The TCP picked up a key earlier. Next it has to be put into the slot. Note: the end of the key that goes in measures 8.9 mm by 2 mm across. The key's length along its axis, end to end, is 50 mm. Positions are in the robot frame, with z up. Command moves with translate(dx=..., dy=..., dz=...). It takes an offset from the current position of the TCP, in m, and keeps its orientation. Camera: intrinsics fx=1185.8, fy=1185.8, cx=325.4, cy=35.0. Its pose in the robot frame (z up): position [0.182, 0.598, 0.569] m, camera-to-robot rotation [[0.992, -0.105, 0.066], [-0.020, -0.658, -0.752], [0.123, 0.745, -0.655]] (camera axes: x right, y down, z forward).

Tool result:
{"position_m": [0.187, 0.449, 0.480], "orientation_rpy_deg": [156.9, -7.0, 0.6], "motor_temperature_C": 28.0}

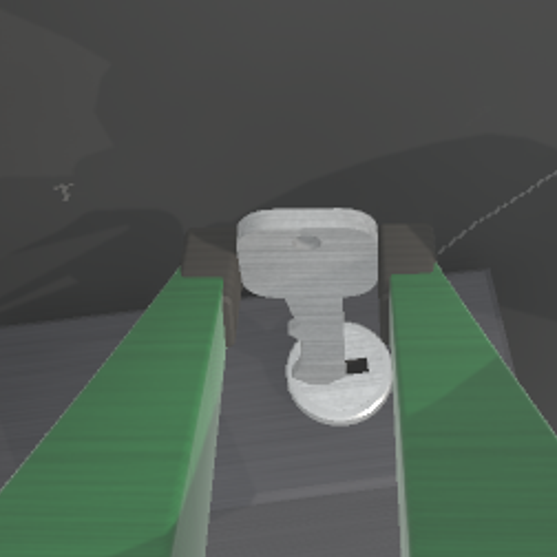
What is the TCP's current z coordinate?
0.480 m
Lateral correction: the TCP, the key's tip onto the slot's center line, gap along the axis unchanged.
translate(dx=0.004, dy=0.000, dz=-0.002)
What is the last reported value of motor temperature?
28.0 C
